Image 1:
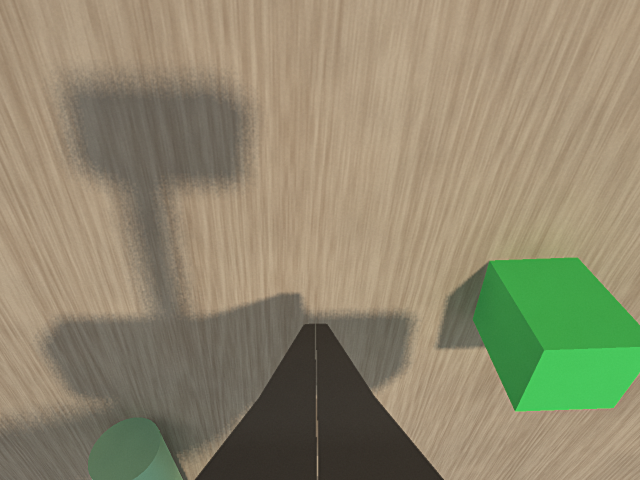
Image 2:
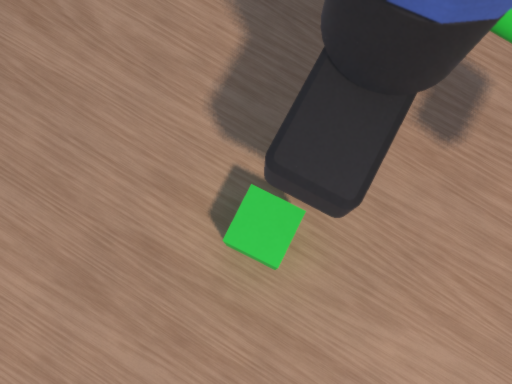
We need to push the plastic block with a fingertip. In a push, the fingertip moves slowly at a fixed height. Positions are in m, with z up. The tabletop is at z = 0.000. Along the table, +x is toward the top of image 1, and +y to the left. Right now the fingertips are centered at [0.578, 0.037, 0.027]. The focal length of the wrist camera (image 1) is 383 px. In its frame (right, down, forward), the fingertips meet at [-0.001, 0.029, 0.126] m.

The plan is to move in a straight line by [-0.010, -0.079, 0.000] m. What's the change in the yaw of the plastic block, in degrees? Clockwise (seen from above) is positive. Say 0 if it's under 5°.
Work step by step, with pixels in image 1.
The push goes from [315, 327] to [542, 343].
In image 1, it goes mostly right.
The center of mass is at [548, 330]. Projected to the push's height, it's at [556, 343].
The push's line passes through the center of mass.
Pushing right, through the center of mass, slides it with almost no turn.
Answer: 0
